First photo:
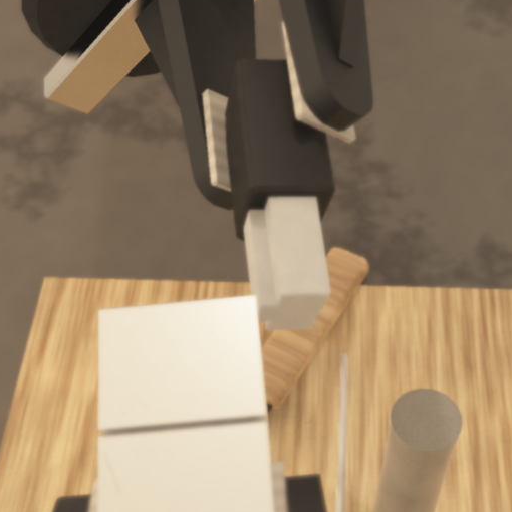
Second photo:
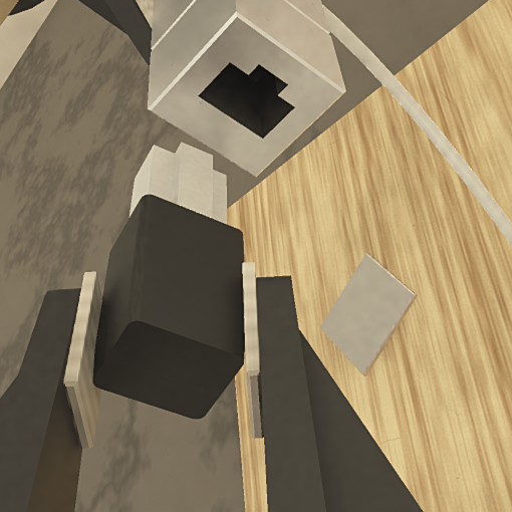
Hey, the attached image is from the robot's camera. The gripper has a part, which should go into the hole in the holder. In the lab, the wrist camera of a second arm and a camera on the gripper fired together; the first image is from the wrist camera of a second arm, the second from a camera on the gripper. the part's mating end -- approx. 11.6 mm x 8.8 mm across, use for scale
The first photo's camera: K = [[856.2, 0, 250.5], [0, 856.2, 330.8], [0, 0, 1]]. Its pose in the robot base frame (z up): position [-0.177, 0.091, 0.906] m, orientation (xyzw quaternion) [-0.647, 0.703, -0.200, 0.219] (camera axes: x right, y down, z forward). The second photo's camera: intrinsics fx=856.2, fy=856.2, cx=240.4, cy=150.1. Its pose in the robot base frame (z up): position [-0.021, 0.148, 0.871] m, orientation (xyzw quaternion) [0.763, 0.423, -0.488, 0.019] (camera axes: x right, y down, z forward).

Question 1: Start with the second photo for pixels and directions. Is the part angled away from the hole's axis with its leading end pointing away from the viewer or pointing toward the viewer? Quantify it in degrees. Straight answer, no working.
away, 3 degrees
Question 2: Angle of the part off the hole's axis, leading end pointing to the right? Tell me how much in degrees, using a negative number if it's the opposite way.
2
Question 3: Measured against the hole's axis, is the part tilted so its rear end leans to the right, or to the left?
left
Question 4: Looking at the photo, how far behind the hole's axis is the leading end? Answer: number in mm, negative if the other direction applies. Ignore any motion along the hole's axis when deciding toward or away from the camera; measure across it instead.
11.3
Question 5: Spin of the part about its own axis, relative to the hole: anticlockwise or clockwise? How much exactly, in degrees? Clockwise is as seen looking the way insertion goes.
anticlockwise, 12 degrees
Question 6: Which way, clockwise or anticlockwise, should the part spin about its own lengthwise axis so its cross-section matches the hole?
clockwise
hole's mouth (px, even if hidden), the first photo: [187, 335]
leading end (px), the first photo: [297, 313]
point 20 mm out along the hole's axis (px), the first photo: [181, 211]
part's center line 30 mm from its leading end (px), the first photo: [272, 129]
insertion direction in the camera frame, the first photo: [0.07, 0.89, -0.44]
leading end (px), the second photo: [180, 175]
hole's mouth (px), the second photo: [247, 101]
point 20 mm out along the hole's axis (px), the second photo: [256, 193]
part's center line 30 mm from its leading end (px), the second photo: [171, 324]
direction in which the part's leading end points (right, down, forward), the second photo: [-0.02, -0.55, 0.83]
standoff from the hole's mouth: 1.7 mm
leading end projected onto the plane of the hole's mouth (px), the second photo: [180, 168]
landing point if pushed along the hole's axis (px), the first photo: [298, 324]
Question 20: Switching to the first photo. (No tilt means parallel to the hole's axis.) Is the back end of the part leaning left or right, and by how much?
Left, 2°
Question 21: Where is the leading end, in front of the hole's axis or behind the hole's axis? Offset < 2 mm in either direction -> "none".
none
